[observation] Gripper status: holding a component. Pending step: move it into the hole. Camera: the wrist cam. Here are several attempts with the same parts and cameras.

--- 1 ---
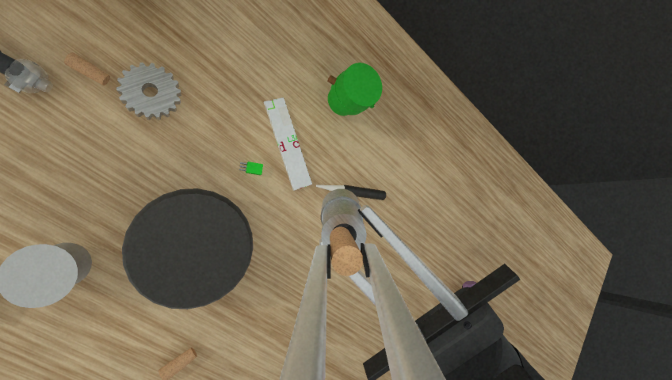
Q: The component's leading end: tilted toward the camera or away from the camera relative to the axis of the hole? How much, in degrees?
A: Away, 1°

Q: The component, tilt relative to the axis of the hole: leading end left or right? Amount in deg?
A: Left, 4°
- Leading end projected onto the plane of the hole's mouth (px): (340, 236)
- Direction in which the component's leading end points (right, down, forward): [-0.08, -0.17, 0.98]

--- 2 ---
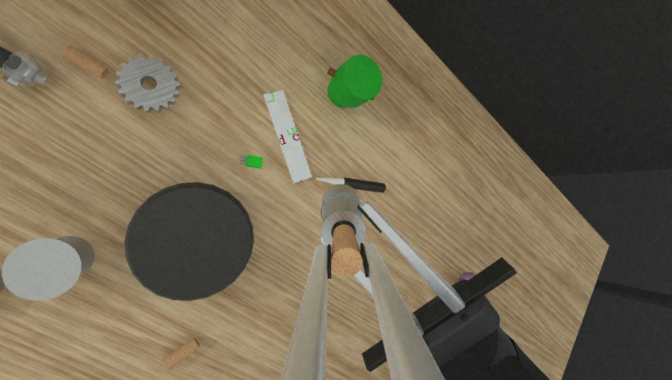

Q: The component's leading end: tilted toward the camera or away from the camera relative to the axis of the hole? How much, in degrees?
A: 0°

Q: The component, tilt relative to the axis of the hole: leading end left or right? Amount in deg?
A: 0°
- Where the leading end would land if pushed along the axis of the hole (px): (343, 232)
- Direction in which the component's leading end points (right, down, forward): [-0.01, -0.23, 0.97]
